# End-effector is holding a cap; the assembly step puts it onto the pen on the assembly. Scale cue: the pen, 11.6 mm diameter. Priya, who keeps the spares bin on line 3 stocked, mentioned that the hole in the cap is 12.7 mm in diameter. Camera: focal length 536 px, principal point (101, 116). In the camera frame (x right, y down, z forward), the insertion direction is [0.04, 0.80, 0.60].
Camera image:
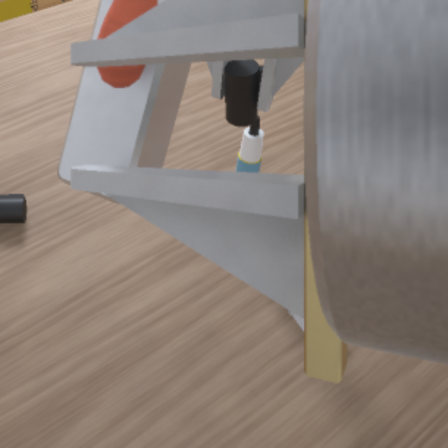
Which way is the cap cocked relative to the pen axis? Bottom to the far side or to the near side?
far side
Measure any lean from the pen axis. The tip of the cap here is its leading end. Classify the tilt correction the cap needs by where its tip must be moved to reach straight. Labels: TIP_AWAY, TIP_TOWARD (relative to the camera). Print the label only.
TIP_TOWARD
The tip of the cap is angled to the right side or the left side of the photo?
It is angled to the right side.
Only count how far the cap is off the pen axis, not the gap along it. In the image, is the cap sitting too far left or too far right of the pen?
Left
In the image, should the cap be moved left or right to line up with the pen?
Right
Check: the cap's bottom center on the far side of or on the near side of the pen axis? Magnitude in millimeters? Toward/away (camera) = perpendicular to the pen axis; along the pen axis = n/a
near side, 3.5 mm
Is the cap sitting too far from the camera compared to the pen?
No
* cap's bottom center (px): (241, 116)
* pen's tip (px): (256, 117)
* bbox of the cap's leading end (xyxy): [225, 107, 257, 127]
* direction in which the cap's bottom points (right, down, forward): [0.17, 0.76, 0.63]
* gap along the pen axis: 1.2 mm
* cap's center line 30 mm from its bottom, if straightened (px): (248, 67)
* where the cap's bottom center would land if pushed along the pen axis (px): (241, 118)
